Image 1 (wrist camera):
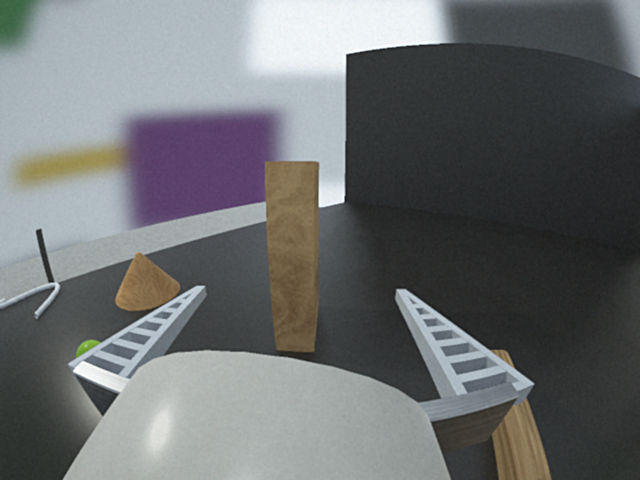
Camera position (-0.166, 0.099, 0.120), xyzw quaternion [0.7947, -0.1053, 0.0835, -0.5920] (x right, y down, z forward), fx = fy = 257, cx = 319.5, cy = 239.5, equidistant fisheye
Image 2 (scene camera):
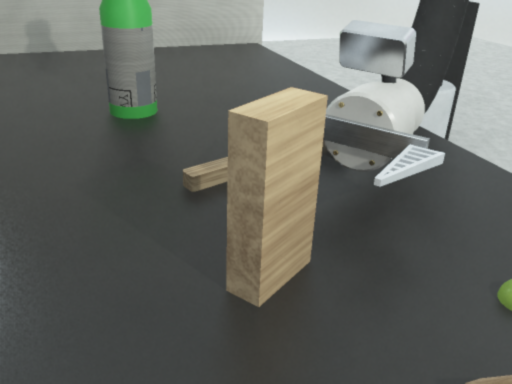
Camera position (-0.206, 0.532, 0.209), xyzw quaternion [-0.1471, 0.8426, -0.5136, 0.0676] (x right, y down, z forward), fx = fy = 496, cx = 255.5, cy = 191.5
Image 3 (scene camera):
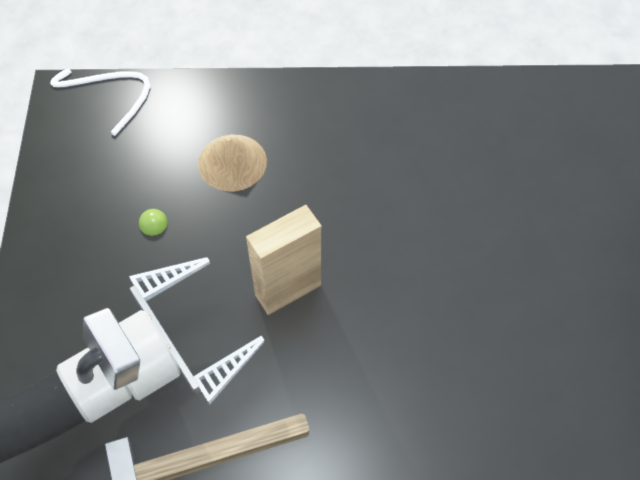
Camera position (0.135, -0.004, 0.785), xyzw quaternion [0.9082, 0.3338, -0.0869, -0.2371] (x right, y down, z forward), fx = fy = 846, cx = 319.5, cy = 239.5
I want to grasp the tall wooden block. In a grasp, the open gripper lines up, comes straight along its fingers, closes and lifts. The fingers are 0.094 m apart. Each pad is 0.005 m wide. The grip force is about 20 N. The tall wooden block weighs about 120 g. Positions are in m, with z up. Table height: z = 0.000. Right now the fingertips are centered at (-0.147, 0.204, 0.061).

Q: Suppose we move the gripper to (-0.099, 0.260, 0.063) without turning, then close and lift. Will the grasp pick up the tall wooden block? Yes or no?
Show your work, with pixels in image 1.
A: Open fingertips: (283, 246) and (411, 247)
Their height above the table: 0.063 m
Way in: a finger hits the tall wooden block at (275, 270).
Answer: No

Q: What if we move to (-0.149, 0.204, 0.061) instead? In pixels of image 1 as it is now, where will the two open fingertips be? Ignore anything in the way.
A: (202, 291) and (392, 295)

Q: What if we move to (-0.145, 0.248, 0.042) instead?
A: (221, 286) and (360, 289)

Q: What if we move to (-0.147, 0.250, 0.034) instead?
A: (220, 294) and (355, 298)

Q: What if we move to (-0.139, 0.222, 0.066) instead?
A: (222, 268) and (392, 270)

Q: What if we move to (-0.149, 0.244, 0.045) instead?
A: (214, 286) and (357, 289)

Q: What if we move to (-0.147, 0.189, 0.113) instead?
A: (184, 189) and (429, 190)

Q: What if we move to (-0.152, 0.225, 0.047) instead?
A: (205, 297) and (366, 302)

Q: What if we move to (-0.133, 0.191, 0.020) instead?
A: (242, 367) and (416, 366)
